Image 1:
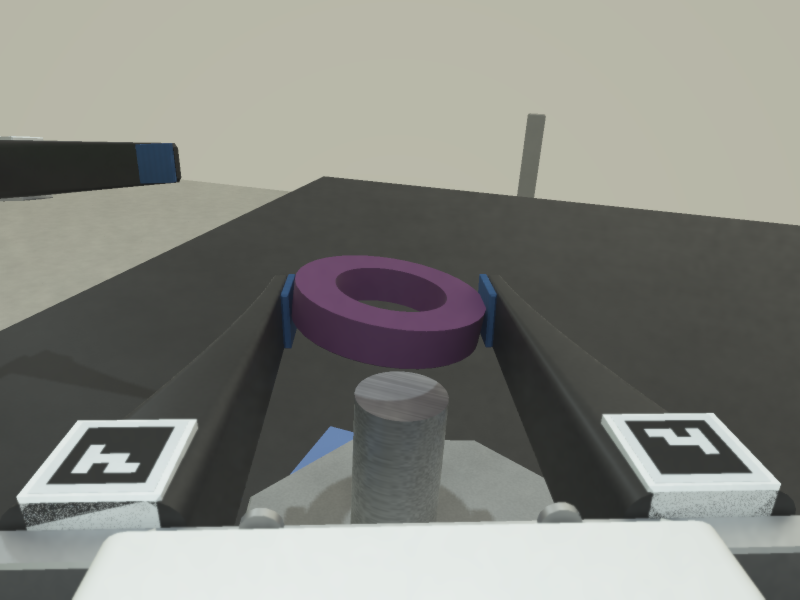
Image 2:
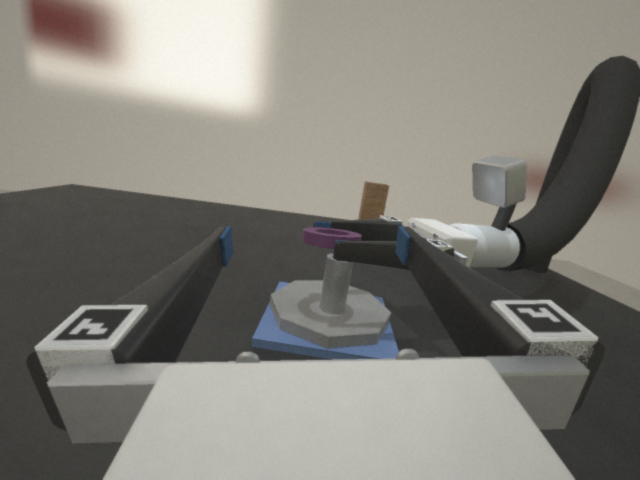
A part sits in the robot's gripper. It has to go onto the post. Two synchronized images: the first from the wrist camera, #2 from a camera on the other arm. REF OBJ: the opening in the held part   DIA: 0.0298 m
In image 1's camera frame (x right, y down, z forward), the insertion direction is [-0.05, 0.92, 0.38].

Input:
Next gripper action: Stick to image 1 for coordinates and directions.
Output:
Swing the part's top 6.2 degrees left, pivoting on its bottom. Move the part 5.4 mm right and 12.9 mm to the near side. Then guide it straight on.
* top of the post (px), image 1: (401, 394)
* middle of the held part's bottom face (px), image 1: (385, 322)
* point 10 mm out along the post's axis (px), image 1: (404, 360)
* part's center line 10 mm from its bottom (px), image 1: (391, 288)
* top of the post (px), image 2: (340, 257)
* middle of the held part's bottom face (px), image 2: (331, 243)
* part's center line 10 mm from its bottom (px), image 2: (332, 232)
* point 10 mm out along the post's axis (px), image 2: (342, 247)
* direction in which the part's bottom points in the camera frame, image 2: [-0.10, 0.98, 0.16]
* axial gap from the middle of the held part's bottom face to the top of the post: 14.3 mm
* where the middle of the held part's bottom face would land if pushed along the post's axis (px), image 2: (328, 259)
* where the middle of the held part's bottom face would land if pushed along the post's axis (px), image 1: (383, 369)

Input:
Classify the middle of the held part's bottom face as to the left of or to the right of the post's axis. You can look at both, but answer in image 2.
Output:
left

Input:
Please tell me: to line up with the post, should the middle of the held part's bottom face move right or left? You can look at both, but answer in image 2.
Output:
right

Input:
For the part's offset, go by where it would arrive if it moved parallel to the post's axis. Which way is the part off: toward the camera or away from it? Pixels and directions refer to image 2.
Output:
Toward the camera, 9.6 mm.

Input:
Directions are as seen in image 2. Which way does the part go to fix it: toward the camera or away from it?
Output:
Away from the camera, 9.6 mm.

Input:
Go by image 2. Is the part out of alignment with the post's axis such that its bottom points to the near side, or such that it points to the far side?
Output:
near side

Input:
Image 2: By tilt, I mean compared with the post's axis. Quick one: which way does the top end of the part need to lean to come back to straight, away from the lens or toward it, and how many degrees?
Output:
Toward the lens, 5.7°
